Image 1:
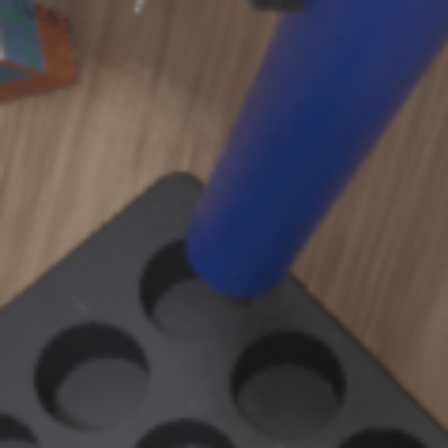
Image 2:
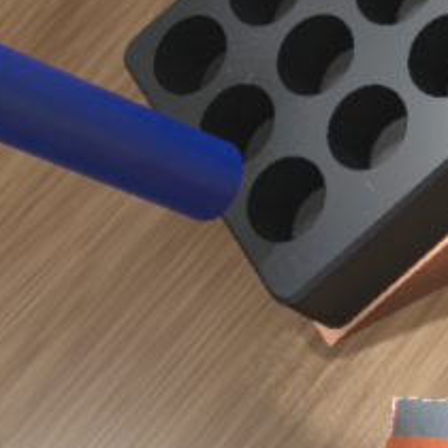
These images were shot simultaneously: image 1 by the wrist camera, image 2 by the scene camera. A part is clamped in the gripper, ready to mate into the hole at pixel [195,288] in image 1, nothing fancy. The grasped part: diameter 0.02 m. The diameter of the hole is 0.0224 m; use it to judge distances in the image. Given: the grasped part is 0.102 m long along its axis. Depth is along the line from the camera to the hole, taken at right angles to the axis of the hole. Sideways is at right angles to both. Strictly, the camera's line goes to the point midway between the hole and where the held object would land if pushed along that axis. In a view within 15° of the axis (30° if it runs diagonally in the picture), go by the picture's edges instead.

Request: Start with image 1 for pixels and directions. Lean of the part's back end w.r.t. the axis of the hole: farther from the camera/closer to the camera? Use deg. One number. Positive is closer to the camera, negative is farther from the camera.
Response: 2

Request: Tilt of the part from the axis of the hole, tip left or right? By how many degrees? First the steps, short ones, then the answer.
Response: Tip at (239, 245)
50 mm back along its center line: (311, 118)
If it were straight, that would be at (228, 111)
The difference has a component of 81.5 px right
At about 6.88 px/mm, that's 81.5 / 6.88 = 11.8 mm
Its back end leans asin(11.8 / 50) = 14° that way, so its tip points left
So: 14 deg left
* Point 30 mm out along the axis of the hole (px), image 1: (184, 227)
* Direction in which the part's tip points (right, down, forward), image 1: [-0.26, 0.22, 0.94]
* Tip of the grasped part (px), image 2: (212, 181)
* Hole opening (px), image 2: (286, 199)
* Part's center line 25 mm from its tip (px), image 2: (135, 149)
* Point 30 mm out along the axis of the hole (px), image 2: (222, 160)
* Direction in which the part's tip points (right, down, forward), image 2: [0.62, 0.38, 0.68]
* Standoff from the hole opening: 18.8 mm
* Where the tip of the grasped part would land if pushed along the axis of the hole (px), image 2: (252, 204)
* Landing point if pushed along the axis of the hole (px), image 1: (242, 282)

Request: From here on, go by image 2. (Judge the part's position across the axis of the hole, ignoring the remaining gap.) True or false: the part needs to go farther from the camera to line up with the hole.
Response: False

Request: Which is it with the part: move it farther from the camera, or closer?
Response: Move it closer to the camera, 7.7 mm.
